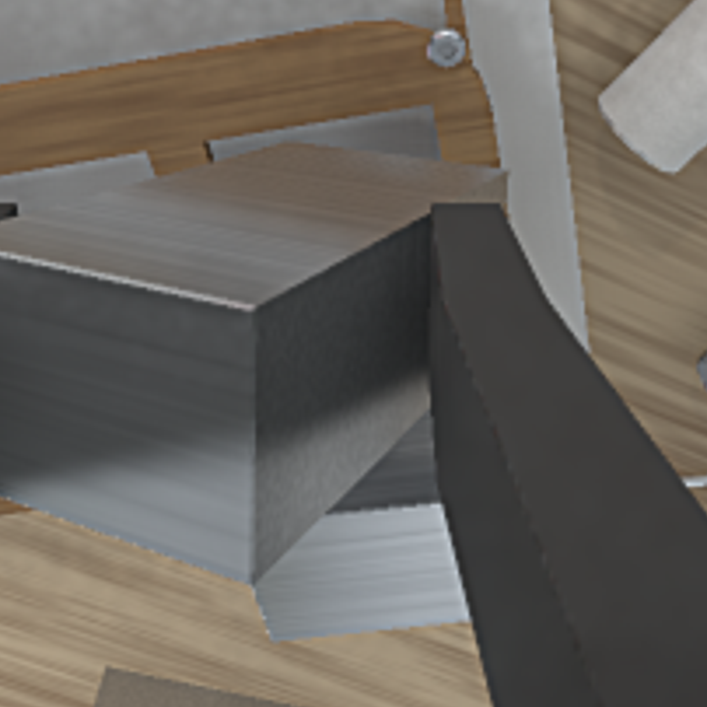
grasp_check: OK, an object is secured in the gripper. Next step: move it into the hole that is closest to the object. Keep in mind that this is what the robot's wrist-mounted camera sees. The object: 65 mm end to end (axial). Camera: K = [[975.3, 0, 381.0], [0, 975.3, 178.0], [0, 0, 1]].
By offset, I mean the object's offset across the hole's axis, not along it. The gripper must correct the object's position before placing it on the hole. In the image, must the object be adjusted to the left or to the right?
To the left
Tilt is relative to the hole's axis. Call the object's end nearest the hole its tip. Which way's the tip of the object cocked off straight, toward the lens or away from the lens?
Away
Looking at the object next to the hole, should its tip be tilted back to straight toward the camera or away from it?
Its tip should be tilted back toward the camera.
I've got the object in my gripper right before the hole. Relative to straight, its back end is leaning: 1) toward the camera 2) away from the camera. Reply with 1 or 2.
1
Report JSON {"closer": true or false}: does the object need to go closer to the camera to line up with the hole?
{"closer": false}
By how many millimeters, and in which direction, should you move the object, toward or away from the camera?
4 mm away from the camera
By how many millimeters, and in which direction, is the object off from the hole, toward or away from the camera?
4 mm toward the camera
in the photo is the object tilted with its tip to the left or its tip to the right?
right
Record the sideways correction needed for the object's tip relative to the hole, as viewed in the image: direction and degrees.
Left, 25°
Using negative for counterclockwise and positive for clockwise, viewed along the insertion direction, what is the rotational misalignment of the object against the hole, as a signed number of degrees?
+10°
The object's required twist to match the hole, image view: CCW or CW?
CCW
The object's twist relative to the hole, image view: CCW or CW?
CW
